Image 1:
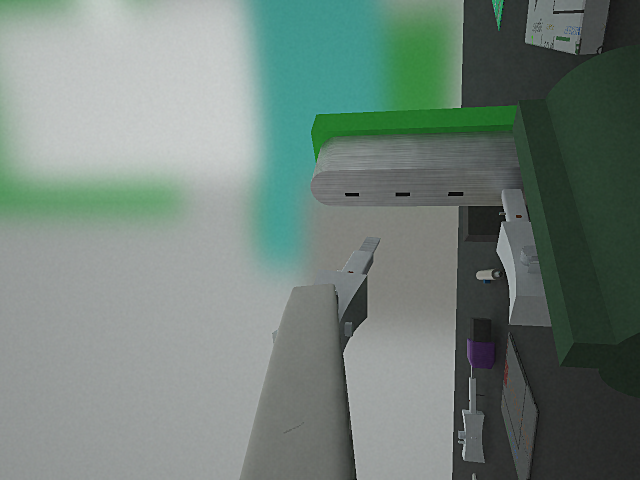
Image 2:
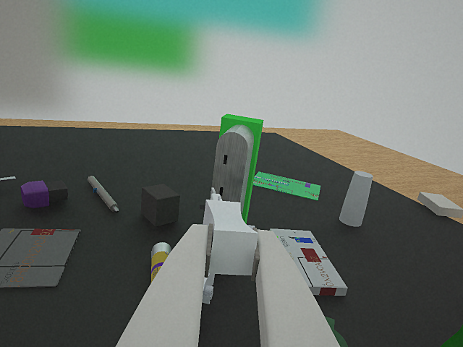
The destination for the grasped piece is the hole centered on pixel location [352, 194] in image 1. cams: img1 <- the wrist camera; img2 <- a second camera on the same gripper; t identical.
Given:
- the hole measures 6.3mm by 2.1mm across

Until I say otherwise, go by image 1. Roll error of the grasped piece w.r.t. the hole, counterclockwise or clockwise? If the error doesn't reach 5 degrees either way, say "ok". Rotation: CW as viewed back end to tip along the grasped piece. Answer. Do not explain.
ok
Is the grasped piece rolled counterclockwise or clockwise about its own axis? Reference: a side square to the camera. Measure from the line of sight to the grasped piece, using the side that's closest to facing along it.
Counterclockwise
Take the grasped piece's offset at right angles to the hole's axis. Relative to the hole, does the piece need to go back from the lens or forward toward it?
Back from the lens, 2 mm.
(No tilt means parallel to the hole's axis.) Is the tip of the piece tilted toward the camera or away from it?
away
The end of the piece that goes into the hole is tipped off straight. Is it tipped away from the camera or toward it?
away
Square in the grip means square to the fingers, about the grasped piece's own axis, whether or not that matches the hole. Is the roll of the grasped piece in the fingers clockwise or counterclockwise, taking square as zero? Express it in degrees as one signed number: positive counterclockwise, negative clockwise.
-1.6
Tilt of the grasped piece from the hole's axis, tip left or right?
Right
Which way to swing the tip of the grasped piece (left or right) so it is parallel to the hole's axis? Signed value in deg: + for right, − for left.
-11.4
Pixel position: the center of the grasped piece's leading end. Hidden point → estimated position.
(373, 238)
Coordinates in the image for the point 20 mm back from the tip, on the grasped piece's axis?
(361, 260)
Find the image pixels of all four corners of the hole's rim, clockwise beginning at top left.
(345, 192), (358, 192), (359, 196), (345, 196)
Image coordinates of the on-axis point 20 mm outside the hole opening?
(347, 224)
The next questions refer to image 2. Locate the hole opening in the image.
(225, 159)
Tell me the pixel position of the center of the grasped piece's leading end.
(212, 192)
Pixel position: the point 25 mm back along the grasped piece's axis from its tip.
(216, 205)
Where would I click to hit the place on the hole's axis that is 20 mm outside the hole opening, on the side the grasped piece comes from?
(217, 168)
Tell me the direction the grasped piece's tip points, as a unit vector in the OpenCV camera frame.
[-0.15, -0.22, 0.96]
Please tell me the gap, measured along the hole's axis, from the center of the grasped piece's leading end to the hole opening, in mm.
29 mm
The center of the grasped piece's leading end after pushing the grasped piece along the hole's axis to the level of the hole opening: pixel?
(223, 176)
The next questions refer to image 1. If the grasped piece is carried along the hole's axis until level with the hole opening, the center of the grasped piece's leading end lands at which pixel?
(378, 194)
